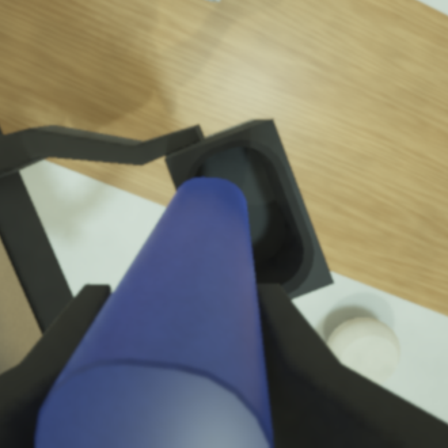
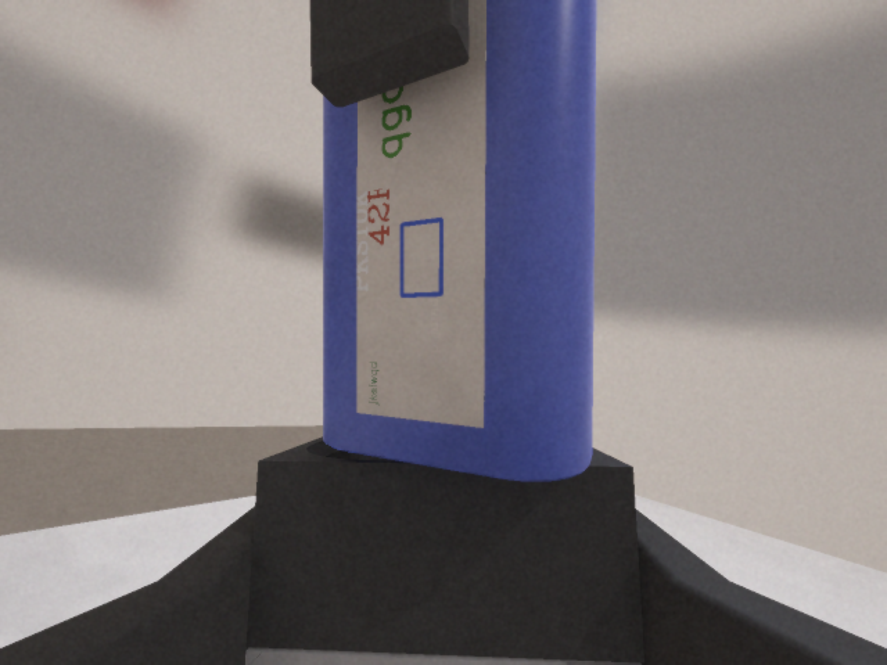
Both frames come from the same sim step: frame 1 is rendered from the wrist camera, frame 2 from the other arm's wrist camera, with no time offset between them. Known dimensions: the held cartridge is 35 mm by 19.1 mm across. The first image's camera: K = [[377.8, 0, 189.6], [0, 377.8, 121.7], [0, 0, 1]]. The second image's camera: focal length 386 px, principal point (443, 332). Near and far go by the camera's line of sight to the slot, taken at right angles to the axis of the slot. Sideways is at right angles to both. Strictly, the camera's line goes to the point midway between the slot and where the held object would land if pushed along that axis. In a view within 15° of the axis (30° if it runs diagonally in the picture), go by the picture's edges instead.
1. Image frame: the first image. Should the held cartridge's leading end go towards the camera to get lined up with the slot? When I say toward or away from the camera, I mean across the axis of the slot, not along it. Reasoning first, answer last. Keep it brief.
The first image: tip at (208, 244), slot at (249, 221)
The second image: tip at (450, 442), slot at (446, 444)
Let g be the gap along the axis, d the offset away from the first image's camera, and s the offset to the right in the first image
s ≈ -12.2 mm
In the first image it looks -0.9 mm out along the axis: 0.31 g + 0.93 d + 0.18 s = -0.9
In the second image it looks 0.3 mm out along the axis: 0.99 g + 0.15 s = 0.3
Solving: g = 2.2 mm, d = 0.7 mm
So: yes

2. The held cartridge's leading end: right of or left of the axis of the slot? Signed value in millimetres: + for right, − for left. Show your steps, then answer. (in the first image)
Tip at (208, 244), slot at (249, 221)
Gap along the axis ≈ 2.2 mm
Pushed straight in, it lands at (207, 242)
Its miss has a component of 46.6 px left
Scale that way ≈ 3.81 px/mm
Offset = 46.6 / 3.81 = 12.2 mm
So: -12.2

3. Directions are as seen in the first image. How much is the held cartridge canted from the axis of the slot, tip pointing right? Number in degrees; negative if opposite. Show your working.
Tip at (208, 244)
50 mm back along its center line: (180, 397)
If it were straight, that would be at (234, 377)
The difference has a component of 58.1 px left
At about 8.03 px/mm, that's 58.1 / 8.03 = 7.2 mm
Its rear end leans asin(7.2 / 50) = 8° that way, so its tip points right
So: 8

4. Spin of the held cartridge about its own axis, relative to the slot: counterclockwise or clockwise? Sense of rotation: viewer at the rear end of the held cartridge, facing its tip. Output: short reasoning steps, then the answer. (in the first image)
Across its tip, its midline runs from (171, 242) to (245, 247)
Matched to the slot, that would run from (173, 256) to (243, 233)
So it's rolled about 22° clockwise
So: clockwise

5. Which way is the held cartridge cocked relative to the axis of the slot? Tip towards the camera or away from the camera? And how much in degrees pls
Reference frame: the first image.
0°

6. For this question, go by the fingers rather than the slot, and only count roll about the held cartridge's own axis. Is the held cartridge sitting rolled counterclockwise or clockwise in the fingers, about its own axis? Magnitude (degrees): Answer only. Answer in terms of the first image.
clockwise, 1°

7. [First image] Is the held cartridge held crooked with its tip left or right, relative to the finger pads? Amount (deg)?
right, 8°
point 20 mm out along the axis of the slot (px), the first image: (266, 247)
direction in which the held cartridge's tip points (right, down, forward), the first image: [0.12, -0.06, 0.99]
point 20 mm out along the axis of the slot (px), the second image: (447, 323)
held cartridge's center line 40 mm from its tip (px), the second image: (451, 138)
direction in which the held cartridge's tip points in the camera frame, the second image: [0.00, 1.00, 0.01]
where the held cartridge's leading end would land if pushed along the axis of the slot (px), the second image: (450, 459)
